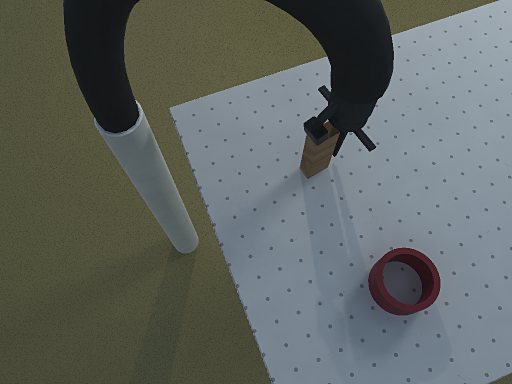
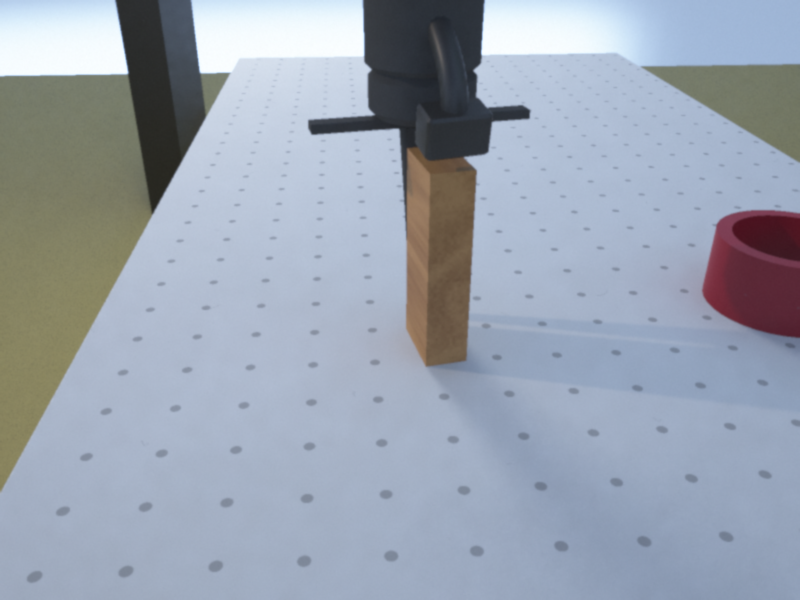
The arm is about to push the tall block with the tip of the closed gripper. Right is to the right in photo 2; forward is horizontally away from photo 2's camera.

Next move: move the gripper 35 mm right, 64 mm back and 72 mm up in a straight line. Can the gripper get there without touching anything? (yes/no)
no
